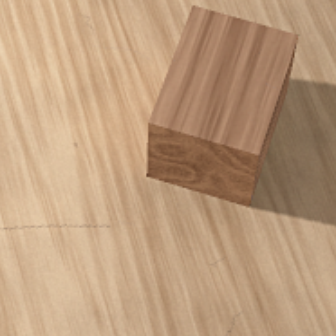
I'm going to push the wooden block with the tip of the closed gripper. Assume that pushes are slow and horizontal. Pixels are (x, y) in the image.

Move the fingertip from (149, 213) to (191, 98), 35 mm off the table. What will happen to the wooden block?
It slides, and turns clockwise by about 20° (seen from above).

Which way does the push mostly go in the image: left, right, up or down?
up
